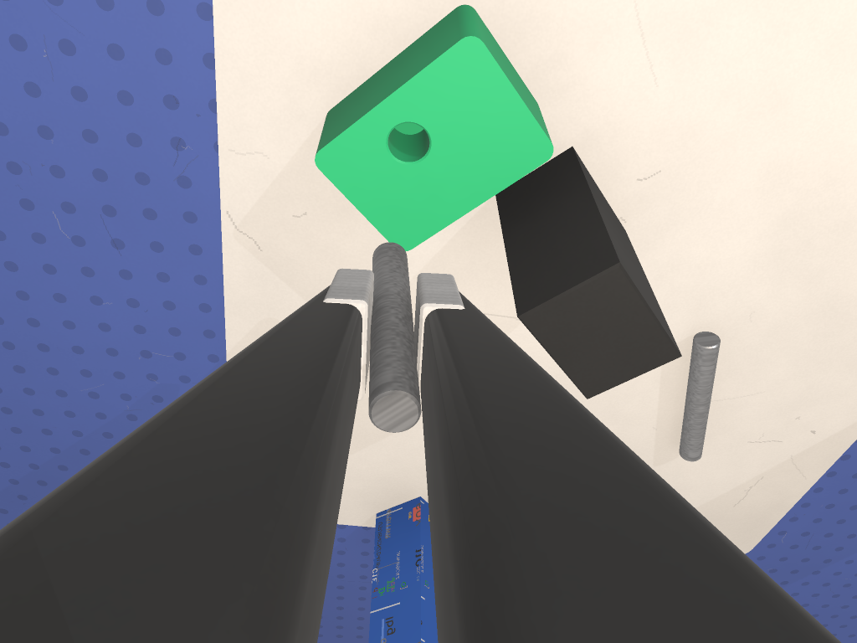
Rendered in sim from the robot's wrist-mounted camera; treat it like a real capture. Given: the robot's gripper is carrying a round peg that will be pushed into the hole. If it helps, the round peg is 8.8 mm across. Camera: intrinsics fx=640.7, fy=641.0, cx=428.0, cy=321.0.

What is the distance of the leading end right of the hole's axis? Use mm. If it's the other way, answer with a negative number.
-3.3

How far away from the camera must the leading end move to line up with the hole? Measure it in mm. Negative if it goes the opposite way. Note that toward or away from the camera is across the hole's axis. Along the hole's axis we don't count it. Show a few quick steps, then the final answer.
Leading end at (389, 257), hole at (408, 143)
Gap along the axis ≈ 9.8 mm
Pushed straight in, it lands at (391, 236)
Its miss has a component of 93.1 px away from the camera
Scale that way ≈ 3.54 px/mm
Offset = 93.1 / 3.54 = 26.3 mm
Answer: -26.3

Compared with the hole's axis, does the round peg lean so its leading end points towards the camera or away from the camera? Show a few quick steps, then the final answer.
Leading end at (389, 257)
50 mm back along its center line: (393, 365)
If it were straight, that would be at (380, 405)
The difference has a component of 36.6 px towards the camera
At about 3.66 px/mm, that's 36.6 / 3.66 = 10.0 mm
Its tail end leans asin(10.0 / 50) = 12° that way, so its leading end points away from the camera
Answer: away

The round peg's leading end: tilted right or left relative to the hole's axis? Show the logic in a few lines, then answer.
Leading end at (389, 257)
50 mm back along its center line: (393, 365)
If it were straight, that would be at (380, 405)
The difference has a component of 10.9 px right
At about 5.29 px/mm, that's 10.9 / 5.29 = 2.1 mm
Its tail end leans asin(2.1 / 50) = 2° that way, so its leading end points left
Answer: left
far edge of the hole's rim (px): (407, 162)
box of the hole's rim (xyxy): [387, 123, 429, 162]
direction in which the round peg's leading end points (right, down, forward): [-0.07, -0.49, 0.87]
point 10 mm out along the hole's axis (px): (408, 163)
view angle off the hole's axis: 25°
